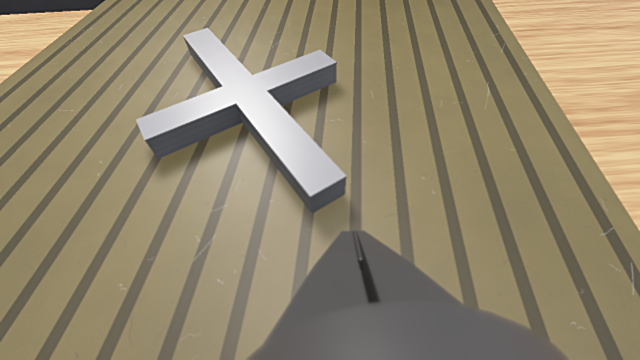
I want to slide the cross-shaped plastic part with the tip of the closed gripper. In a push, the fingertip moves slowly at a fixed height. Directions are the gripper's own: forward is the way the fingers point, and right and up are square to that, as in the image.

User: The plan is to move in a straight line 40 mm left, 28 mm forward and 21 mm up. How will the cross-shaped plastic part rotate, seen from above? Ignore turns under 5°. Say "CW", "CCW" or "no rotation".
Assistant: CW
